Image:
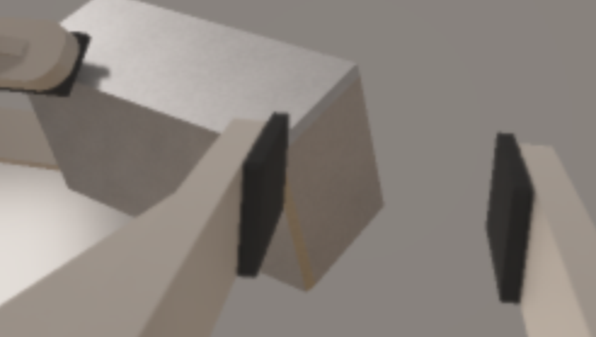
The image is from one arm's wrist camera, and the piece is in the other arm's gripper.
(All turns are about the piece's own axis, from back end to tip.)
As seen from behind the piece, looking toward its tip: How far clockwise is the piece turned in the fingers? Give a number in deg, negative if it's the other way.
-28
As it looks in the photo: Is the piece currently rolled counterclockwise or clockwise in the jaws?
clockwise
